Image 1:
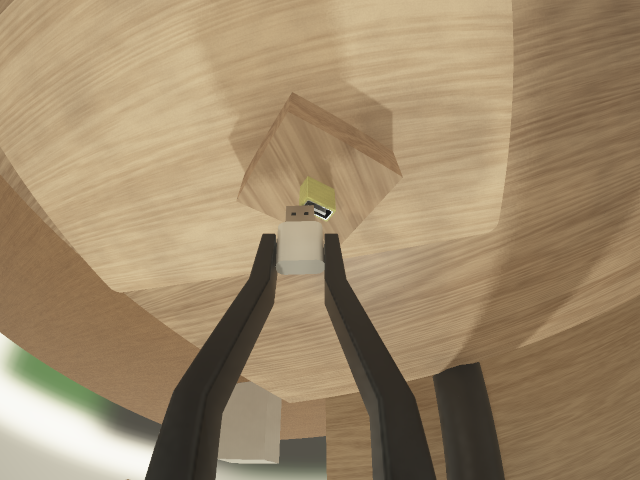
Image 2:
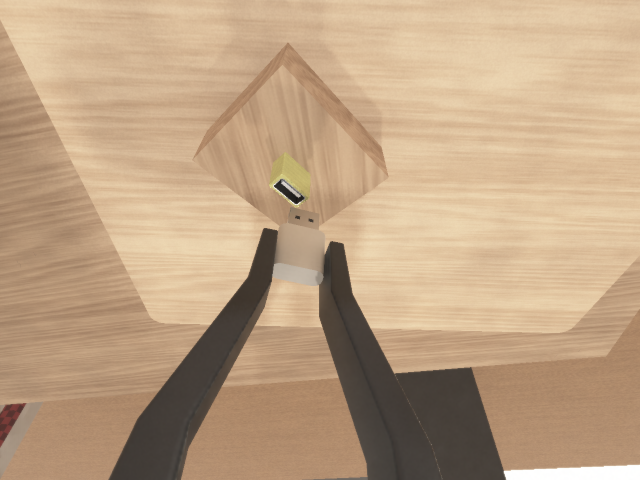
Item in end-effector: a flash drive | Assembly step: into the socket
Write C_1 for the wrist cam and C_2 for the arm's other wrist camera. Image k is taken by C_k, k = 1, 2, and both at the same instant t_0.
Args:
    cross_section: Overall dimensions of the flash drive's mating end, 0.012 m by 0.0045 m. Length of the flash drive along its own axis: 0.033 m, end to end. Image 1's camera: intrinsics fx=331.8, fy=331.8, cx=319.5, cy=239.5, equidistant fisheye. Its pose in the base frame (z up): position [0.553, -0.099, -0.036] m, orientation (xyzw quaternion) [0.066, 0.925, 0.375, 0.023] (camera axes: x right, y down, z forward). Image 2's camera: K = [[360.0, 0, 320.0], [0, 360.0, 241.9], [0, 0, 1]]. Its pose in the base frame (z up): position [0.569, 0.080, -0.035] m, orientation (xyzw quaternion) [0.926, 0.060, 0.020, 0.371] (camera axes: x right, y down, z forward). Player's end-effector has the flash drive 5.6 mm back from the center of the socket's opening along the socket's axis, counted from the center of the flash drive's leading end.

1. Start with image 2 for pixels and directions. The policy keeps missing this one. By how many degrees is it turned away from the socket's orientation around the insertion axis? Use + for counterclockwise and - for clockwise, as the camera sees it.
32°
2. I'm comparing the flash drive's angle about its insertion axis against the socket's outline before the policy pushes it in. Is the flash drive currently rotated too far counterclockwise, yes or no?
Yes.
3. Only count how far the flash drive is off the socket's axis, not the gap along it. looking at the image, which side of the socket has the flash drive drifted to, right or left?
right
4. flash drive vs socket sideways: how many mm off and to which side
6.6 mm, right
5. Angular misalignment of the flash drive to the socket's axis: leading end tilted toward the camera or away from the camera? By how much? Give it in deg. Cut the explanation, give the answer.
Away, 1°
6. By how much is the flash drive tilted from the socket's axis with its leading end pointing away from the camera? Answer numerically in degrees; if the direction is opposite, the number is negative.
1
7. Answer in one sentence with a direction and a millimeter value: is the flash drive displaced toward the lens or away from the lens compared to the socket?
It is displaced 6.1 mm away from the lens.
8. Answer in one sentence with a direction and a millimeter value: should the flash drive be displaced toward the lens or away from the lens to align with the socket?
It should be displaced 6.1 mm toward the lens.
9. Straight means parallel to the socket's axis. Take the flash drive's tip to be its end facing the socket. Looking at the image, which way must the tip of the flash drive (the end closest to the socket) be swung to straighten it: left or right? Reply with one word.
left
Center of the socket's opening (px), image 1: (317,210)
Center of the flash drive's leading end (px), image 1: (300,209)
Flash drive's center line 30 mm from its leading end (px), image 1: (300,261)
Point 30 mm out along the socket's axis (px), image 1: (317,258)
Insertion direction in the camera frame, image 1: [-0.01, -0.70, 0.72]
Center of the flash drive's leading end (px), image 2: (304,214)
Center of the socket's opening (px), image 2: (289,192)
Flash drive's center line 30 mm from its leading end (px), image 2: (297,268)
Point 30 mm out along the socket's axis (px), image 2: (283,244)
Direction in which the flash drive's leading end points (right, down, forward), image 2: [0.04, -0.67, 0.74]
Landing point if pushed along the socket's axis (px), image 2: (304,205)
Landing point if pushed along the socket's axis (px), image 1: (300,201)
